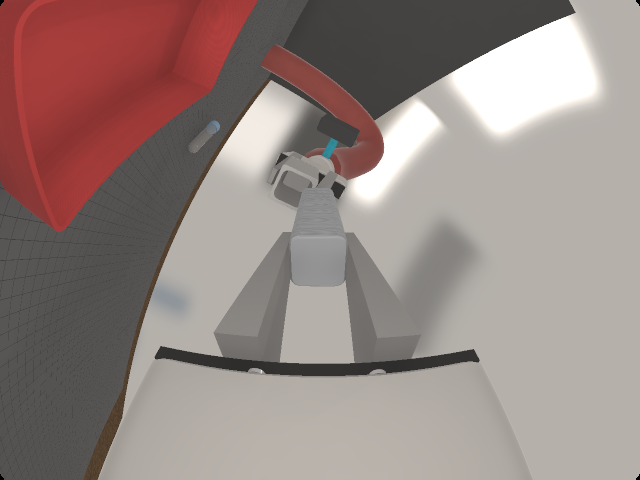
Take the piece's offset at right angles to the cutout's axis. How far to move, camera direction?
8 mm toward the camera.
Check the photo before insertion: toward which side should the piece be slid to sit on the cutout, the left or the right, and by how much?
The left, 27 mm
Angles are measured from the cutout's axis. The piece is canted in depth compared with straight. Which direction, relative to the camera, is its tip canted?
Away from the camera
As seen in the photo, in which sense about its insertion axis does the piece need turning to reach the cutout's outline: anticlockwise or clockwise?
clockwise
